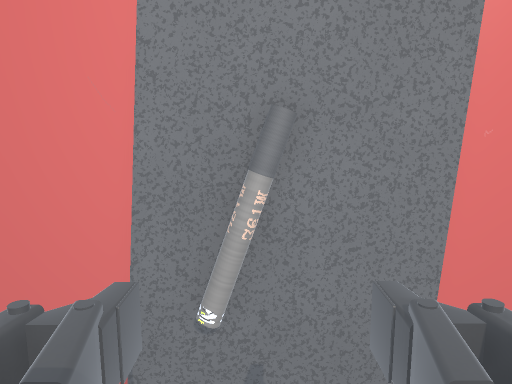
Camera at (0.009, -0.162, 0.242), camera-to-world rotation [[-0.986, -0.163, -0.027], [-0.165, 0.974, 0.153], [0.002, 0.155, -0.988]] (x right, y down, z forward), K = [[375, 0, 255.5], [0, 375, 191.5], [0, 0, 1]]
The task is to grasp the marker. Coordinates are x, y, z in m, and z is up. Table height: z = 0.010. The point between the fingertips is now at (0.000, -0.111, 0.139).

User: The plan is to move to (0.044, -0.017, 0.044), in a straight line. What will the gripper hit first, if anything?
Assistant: Nothing

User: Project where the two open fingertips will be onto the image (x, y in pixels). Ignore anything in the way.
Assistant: (96, 374) and (212, 373)
